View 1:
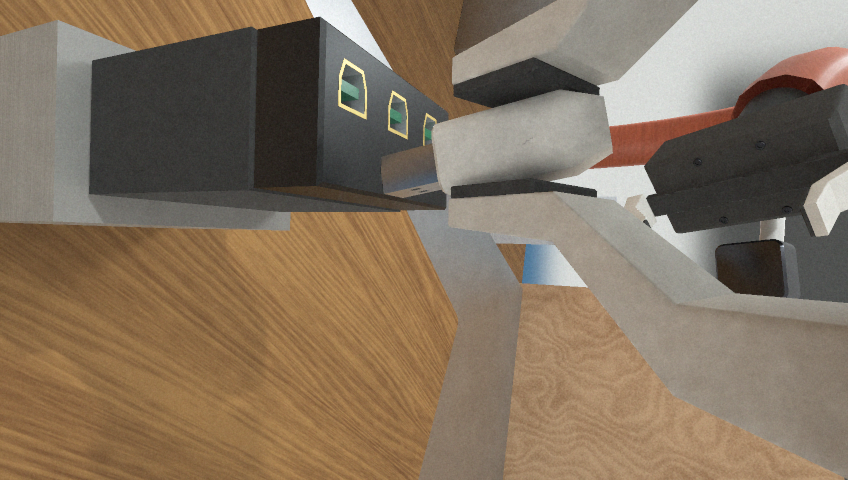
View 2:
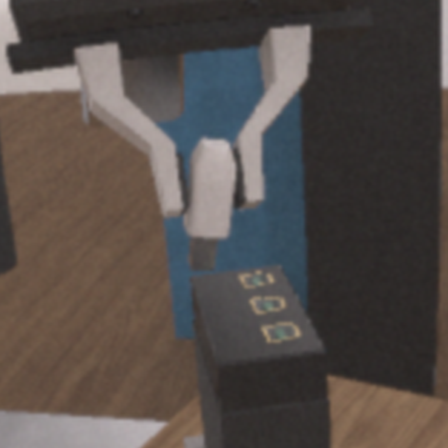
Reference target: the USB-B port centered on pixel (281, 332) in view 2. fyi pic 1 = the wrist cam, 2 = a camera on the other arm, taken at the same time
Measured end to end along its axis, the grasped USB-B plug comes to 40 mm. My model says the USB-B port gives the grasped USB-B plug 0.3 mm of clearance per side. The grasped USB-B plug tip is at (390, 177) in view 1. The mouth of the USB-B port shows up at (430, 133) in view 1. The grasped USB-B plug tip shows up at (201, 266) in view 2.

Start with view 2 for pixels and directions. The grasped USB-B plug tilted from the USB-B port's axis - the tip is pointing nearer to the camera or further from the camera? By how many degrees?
1.1° nearer
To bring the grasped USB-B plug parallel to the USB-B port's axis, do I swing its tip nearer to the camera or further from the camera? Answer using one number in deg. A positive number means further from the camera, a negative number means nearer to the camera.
1.1
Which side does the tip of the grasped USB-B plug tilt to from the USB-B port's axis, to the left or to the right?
left
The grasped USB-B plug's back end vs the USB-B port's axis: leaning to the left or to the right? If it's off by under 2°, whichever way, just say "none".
right
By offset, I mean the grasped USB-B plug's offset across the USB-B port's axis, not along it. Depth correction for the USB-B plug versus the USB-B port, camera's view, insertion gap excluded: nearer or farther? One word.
nearer
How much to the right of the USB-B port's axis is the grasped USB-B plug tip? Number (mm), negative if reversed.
-22
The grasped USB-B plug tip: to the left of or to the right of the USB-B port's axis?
left
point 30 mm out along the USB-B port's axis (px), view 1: (542, 125)
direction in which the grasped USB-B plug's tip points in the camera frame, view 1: [-0.91, 0.16, 0.39]
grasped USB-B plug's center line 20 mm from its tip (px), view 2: (208, 205)
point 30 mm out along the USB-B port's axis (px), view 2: (276, 232)
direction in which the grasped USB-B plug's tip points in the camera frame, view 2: [-0.12, 0.85, 0.52]
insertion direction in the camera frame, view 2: [0.06, 0.84, 0.54]
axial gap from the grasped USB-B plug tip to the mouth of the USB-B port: 7 mm
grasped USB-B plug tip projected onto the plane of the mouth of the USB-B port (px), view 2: (203, 288)
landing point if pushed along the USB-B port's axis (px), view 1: (357, 178)
